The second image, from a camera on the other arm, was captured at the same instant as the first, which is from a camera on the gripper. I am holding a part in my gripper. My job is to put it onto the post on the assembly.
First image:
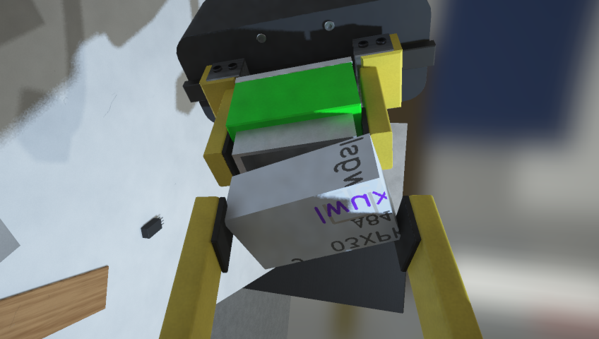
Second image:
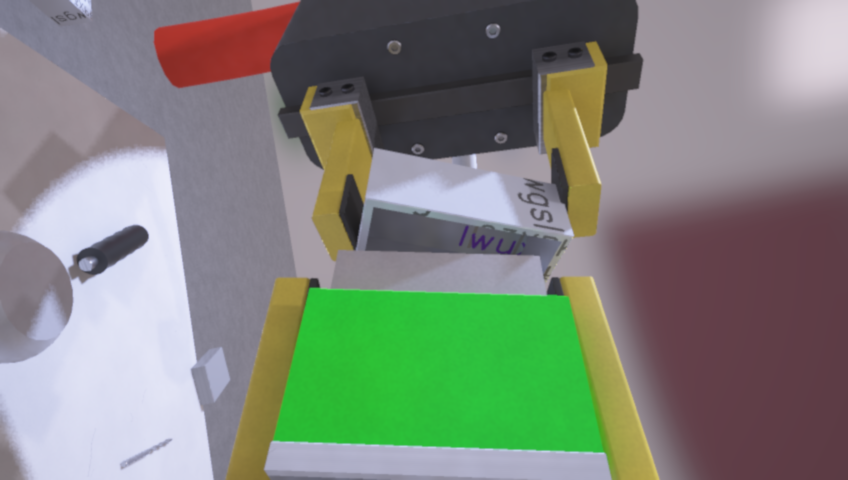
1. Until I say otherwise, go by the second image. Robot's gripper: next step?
Swing the part's rear end 3° to the near side, pivoting on its leading end. Roll it 12° clockwise, as seen from its rear end. Move the part 4.9 mm left and 0.8 mm to the far side. Then slide it straight on.
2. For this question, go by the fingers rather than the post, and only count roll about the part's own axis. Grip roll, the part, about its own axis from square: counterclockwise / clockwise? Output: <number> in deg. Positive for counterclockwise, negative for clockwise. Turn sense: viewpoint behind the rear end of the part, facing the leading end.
+23
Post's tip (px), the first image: (299, 170)
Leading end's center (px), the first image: (312, 184)
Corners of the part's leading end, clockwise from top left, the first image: (232, 176), (369, 132), (390, 193), (269, 225)
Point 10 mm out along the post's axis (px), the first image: (299, 189)
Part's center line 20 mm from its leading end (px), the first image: (313, 227)
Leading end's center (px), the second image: (455, 262)
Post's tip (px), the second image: (436, 287)
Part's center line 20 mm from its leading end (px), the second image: (454, 212)
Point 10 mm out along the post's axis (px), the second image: (437, 257)
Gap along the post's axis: 7.7 mm
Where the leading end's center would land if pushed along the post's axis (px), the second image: (456, 285)
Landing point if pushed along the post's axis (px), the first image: (312, 170)
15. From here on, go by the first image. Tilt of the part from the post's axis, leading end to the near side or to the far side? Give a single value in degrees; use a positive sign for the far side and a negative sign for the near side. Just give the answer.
+3
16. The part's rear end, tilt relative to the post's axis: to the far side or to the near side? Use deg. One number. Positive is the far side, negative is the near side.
-3
